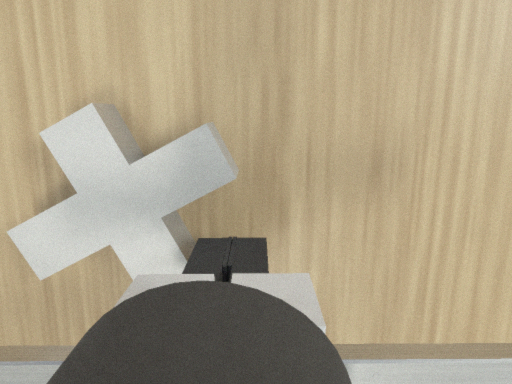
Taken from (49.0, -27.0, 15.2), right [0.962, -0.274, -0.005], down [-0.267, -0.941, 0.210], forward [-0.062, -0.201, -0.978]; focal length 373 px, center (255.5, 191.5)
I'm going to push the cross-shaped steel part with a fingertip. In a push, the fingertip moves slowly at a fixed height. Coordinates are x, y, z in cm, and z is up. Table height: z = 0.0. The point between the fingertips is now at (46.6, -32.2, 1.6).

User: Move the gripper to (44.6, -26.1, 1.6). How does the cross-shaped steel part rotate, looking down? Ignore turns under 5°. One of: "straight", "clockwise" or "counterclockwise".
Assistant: counterclockwise

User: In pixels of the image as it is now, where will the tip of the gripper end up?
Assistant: (130, 120)

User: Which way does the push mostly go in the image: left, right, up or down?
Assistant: up

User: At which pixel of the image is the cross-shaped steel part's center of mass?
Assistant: (128, 199)

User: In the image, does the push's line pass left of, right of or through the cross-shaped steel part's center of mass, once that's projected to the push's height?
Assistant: Right of it

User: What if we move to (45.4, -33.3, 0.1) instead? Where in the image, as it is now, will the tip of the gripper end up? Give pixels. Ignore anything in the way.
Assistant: (216, 278)
